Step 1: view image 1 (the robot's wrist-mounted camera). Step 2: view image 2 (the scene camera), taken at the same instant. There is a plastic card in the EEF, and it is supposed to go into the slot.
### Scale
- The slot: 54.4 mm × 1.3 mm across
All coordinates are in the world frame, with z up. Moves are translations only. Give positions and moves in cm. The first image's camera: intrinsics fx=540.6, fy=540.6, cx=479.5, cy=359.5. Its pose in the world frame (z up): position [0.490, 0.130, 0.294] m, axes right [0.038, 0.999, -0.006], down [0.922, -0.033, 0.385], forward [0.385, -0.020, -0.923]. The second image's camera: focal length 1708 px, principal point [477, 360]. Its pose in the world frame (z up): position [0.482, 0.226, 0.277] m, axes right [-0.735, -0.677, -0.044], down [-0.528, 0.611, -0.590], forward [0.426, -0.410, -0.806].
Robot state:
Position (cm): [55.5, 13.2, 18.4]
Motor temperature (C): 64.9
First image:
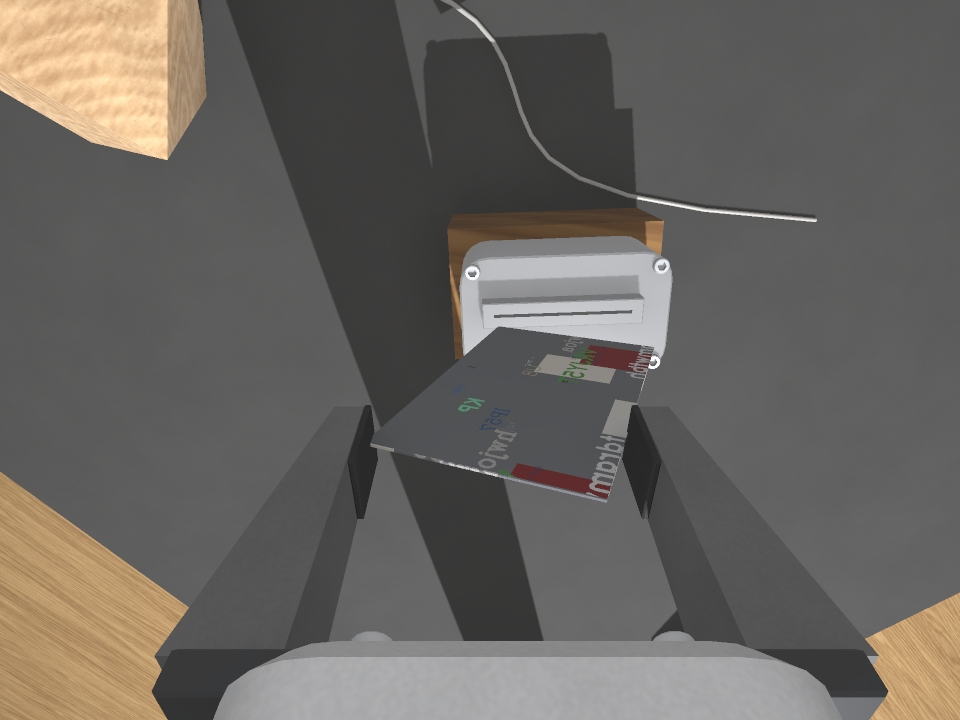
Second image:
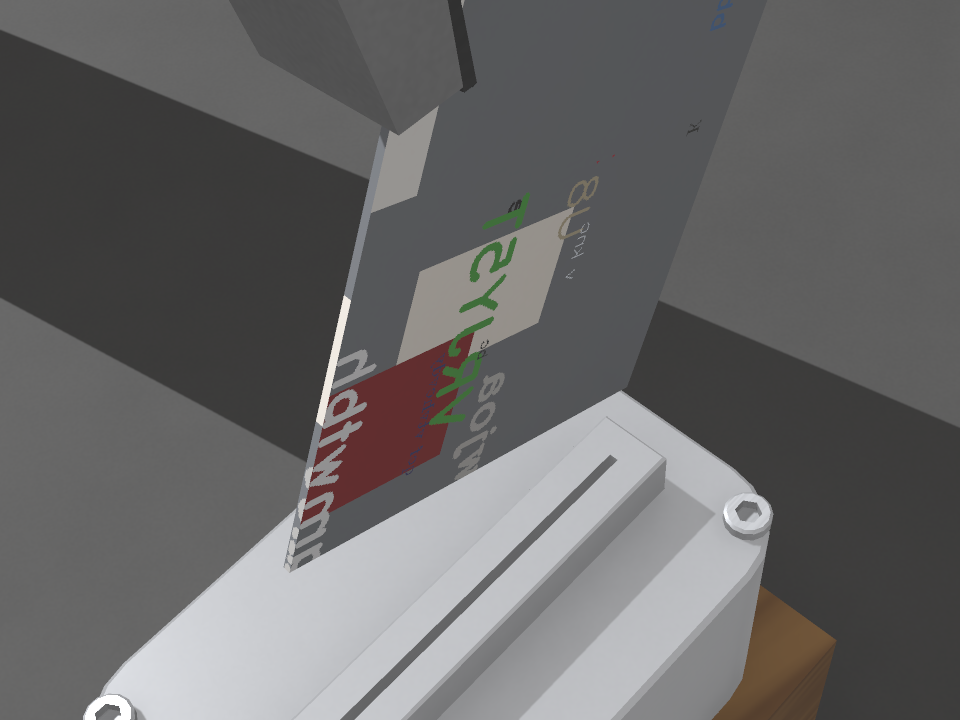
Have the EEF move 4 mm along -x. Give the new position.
[55.1, 13.2, 18.4]
